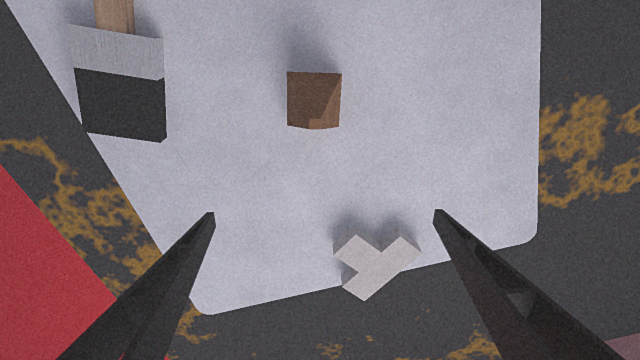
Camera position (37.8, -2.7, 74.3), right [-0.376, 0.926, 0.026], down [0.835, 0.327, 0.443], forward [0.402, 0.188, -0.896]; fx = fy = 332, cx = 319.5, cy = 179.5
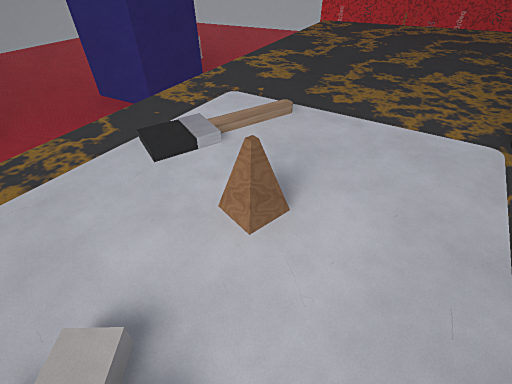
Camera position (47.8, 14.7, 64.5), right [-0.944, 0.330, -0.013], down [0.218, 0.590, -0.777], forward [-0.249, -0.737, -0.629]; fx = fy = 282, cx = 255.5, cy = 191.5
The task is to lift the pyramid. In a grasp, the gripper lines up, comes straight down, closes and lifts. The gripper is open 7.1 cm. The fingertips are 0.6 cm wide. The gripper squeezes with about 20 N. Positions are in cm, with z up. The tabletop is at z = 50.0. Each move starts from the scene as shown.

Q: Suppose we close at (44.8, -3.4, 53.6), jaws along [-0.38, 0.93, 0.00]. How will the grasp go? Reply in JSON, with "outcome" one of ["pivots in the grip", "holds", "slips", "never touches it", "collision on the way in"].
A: {"outcome": "collision on the way in"}

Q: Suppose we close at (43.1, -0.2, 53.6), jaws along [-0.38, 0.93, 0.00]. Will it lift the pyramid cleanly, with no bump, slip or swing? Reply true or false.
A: true

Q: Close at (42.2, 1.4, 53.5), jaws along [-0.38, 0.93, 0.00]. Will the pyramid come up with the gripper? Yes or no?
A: Yes
